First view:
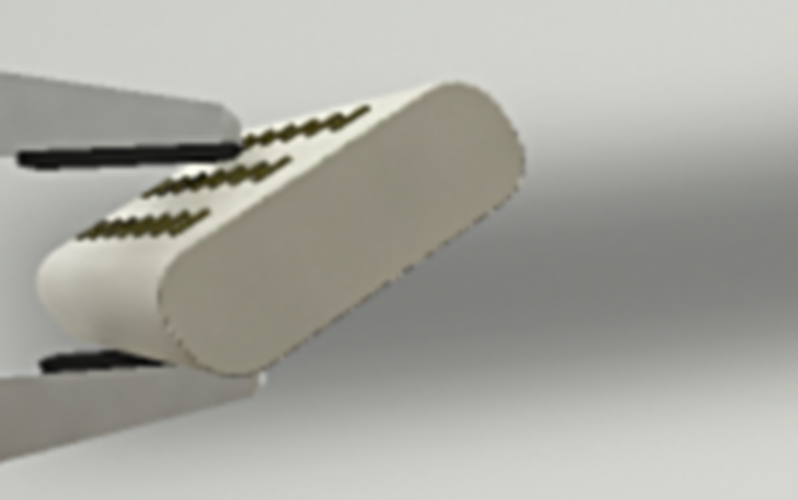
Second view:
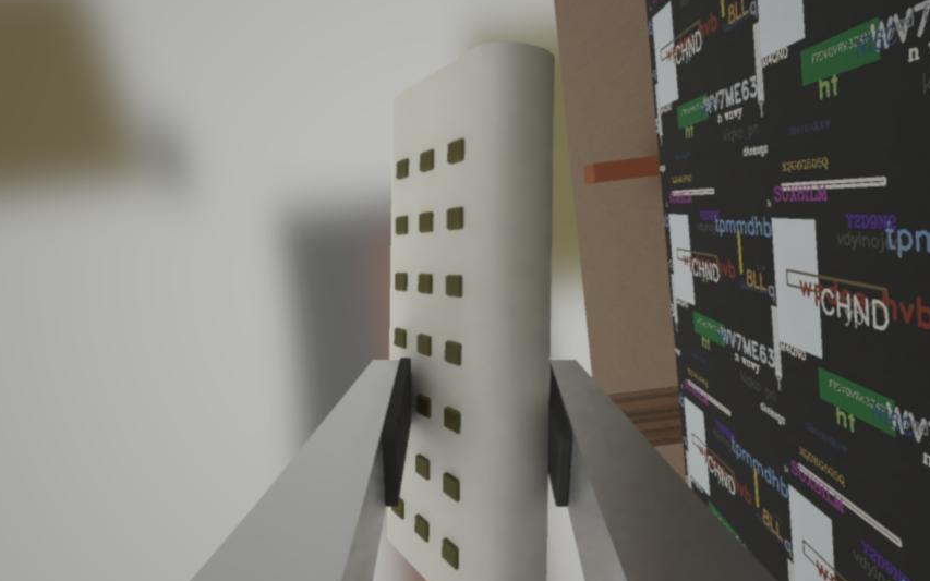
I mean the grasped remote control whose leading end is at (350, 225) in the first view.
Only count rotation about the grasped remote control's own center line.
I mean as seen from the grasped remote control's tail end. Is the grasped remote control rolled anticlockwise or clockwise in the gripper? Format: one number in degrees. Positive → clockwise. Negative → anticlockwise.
+30

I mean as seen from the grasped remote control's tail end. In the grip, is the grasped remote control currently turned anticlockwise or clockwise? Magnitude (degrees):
clockwise, 30°

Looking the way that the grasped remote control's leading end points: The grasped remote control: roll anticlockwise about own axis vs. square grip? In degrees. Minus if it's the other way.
-30
